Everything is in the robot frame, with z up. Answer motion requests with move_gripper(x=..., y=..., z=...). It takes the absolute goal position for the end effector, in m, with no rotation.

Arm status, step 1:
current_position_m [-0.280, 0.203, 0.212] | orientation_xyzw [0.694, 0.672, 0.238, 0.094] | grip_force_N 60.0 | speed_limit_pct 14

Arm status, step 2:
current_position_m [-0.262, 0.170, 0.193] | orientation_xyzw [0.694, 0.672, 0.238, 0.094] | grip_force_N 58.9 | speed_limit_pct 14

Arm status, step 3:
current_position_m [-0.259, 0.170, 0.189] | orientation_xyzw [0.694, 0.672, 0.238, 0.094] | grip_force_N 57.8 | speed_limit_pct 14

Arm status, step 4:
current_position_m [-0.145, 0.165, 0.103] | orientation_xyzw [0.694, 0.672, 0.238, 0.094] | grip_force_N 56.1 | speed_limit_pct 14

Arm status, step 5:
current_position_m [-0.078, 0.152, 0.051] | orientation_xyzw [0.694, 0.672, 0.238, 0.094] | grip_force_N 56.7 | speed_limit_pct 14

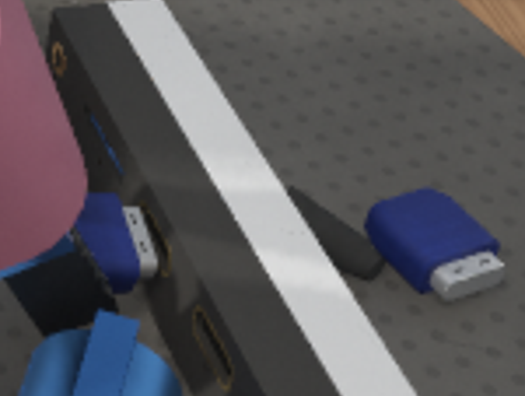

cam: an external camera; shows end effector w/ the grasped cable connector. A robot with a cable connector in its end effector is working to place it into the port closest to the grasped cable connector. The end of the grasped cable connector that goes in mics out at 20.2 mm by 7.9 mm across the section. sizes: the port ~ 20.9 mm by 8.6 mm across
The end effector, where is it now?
[-0.078, 0.152, 0.051]
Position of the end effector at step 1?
[-0.280, 0.203, 0.212]
